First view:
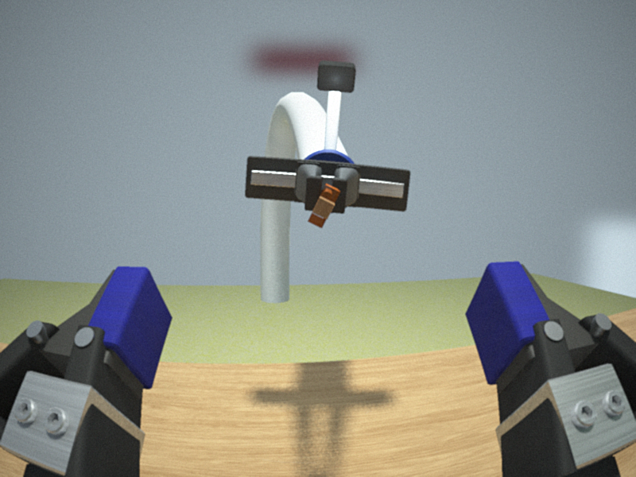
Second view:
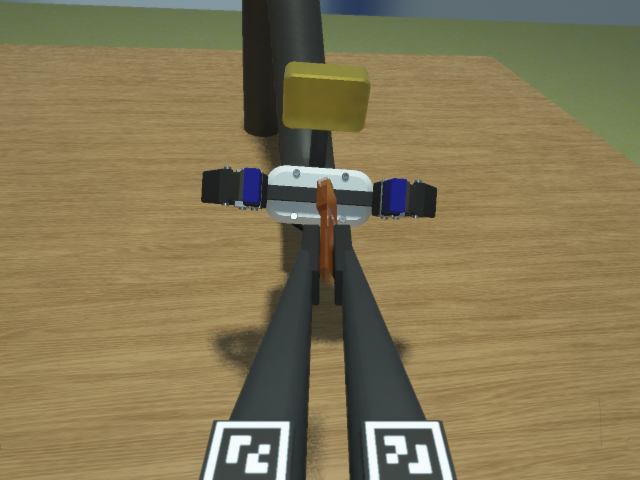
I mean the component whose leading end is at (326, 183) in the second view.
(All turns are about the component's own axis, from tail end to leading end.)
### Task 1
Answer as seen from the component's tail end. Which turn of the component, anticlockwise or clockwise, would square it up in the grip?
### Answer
clockwise
